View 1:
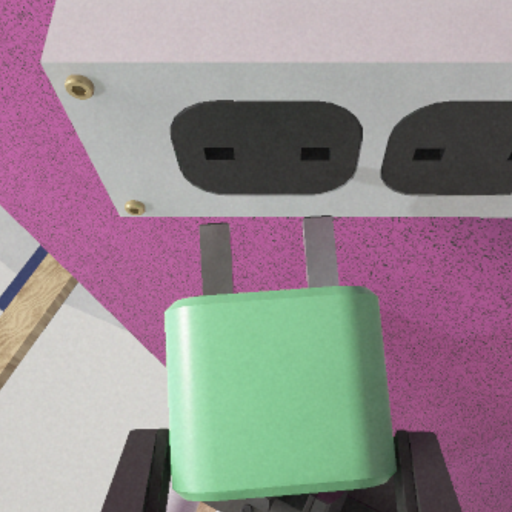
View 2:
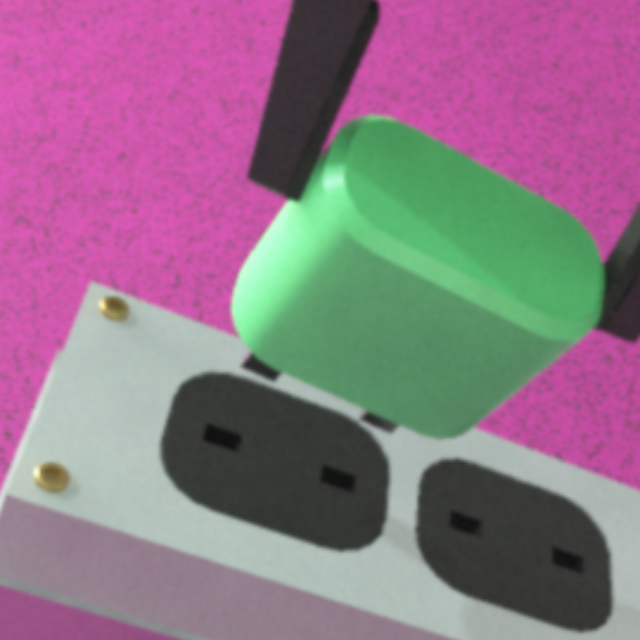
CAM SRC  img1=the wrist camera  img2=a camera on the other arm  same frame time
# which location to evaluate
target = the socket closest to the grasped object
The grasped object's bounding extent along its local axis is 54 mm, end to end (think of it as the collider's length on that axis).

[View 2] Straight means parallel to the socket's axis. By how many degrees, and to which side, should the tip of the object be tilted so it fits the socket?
7.8° to the right
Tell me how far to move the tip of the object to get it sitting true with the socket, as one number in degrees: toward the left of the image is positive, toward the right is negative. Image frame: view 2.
-7.8°
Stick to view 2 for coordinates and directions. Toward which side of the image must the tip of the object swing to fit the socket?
Right
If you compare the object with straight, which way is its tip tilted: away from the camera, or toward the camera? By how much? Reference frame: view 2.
Away from the camera, 13.7 degrees
